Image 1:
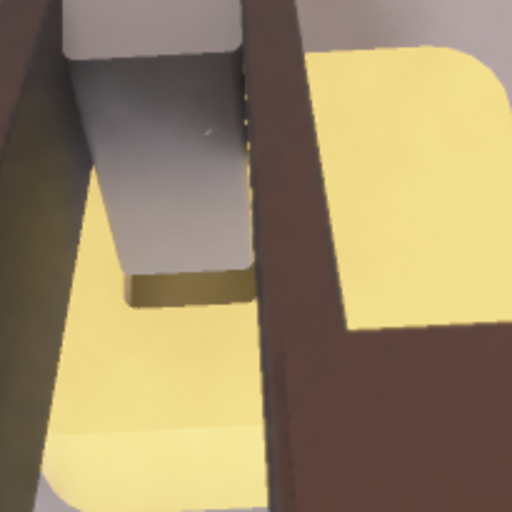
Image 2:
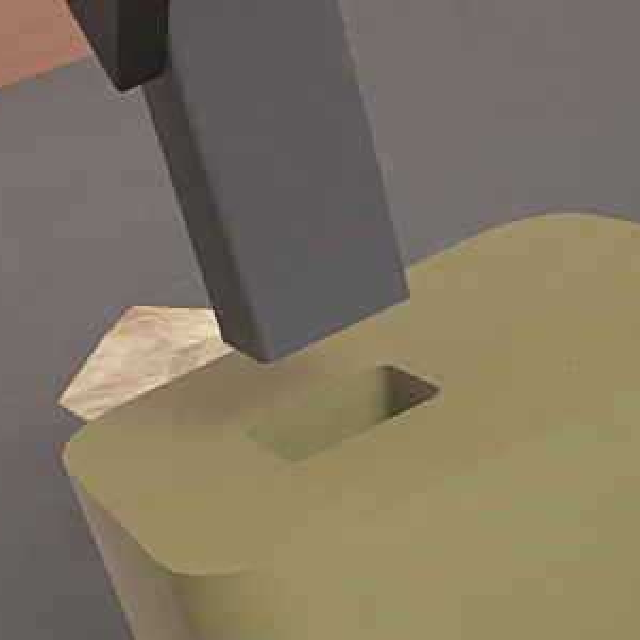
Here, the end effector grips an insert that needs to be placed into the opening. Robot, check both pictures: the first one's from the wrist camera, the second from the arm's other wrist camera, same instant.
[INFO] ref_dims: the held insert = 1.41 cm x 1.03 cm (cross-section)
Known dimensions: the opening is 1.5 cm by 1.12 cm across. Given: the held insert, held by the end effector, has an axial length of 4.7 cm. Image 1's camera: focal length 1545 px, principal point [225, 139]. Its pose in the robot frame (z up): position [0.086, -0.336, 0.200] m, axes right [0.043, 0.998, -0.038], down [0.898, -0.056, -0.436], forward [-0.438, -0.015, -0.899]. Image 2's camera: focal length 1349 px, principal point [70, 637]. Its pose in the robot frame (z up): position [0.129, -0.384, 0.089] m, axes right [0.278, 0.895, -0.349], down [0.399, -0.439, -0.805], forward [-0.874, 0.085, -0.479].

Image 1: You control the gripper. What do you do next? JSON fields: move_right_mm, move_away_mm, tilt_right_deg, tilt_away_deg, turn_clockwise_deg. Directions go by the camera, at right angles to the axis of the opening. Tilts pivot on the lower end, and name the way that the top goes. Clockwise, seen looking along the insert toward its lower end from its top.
{"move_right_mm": 0.0, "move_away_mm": 0.0, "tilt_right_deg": 0, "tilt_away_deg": 0, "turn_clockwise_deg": 0}
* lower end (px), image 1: [185, 227]
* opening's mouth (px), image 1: [190, 258]
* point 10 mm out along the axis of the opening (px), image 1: [184, 223]
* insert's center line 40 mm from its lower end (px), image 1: [157, 41]
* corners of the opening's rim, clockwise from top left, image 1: [122, 216], [254, 208], [260, 302], [123, 309]
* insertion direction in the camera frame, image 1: [0.04, 0.44, 0.90]
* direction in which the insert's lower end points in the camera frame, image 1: [0.03, 0.44, 0.90]
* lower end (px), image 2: [314, 318]
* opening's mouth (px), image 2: [340, 411]
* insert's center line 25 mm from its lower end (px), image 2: [229, 20]
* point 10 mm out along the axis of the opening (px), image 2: [311, 308]
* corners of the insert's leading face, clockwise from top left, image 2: [219, 340], [358, 275], [415, 295], [266, 366]
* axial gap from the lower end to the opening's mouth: 9.0 mm
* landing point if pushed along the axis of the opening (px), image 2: [340, 411]
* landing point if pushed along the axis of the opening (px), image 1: [190, 258]

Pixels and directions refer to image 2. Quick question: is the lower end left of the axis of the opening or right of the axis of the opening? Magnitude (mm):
0.0 mm
